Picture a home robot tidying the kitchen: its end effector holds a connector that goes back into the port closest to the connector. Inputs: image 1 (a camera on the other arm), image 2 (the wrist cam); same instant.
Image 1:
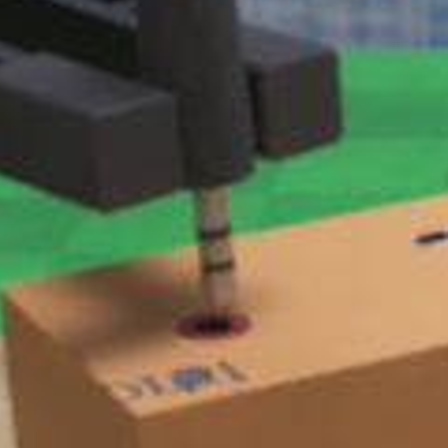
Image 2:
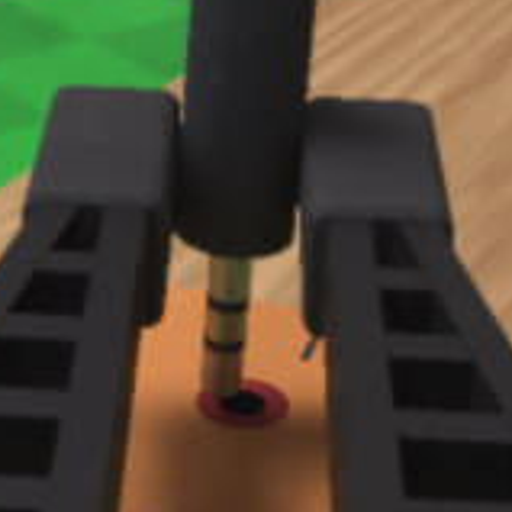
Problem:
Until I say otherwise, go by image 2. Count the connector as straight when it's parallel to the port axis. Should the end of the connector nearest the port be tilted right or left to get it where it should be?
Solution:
right
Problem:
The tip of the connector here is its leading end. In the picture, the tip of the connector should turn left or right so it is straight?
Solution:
right
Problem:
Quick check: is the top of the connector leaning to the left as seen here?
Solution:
No.
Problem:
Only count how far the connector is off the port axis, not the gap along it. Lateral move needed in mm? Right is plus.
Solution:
1.8 mm
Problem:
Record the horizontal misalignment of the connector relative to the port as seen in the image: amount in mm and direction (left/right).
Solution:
1.8 mm left
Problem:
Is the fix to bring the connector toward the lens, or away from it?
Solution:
Away from the lens, 0.8 mm.
